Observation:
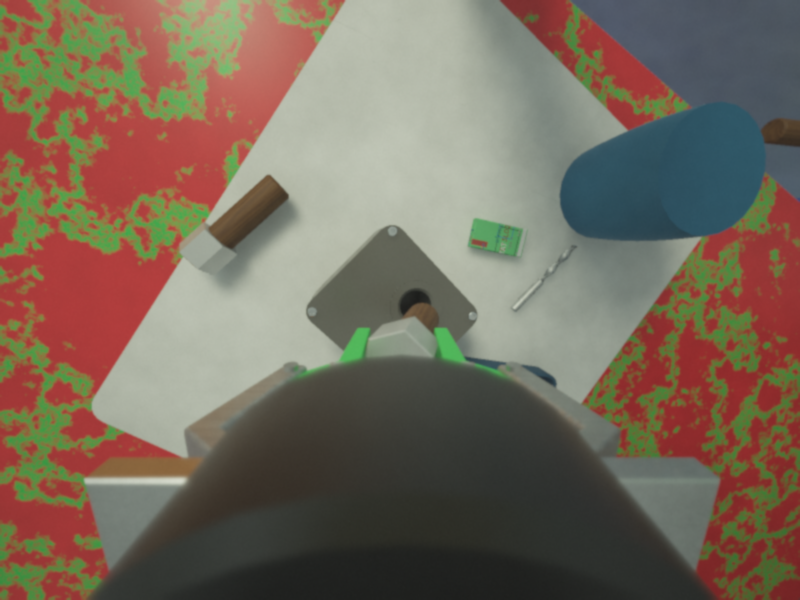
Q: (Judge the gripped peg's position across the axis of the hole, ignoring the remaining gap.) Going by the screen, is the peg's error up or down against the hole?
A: The error is down on the screen.
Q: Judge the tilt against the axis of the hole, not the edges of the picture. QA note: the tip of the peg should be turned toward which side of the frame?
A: Left
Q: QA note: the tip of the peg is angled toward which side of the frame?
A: Right
